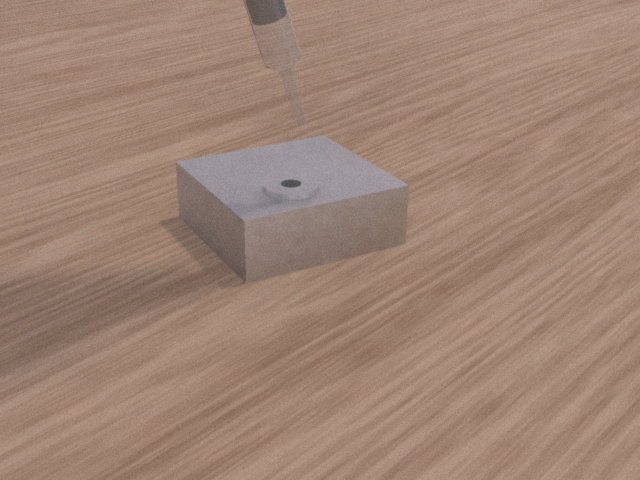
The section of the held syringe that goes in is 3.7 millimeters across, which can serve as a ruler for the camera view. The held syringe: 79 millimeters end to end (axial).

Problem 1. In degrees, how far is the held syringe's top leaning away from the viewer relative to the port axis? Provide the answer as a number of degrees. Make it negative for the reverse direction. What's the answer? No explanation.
-9
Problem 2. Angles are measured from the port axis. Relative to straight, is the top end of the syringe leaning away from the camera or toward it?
It leans 9 degrees toward the camera.
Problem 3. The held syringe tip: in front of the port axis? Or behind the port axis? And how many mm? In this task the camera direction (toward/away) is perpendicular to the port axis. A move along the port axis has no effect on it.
6 mm in front
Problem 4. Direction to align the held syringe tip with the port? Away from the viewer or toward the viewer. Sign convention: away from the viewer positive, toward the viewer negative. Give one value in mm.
6
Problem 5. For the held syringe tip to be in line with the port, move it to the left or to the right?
left
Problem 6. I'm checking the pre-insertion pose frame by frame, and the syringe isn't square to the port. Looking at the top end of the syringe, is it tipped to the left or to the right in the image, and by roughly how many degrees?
To the left, about 16°
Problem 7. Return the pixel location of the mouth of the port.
[291, 183]
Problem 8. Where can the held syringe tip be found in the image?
[302, 122]
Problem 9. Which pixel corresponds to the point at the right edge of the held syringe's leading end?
[307, 121]
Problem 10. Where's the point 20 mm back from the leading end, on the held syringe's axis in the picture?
[282, 57]
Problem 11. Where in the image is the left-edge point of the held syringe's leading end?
[297, 124]
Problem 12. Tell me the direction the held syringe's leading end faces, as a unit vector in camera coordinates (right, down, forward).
[0.26, 0.80, 0.54]
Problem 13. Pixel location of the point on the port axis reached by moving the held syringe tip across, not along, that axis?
[290, 115]
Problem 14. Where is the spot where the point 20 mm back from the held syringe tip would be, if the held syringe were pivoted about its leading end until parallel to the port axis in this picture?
[302, 51]
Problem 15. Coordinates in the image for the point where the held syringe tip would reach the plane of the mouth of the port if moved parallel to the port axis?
[302, 191]
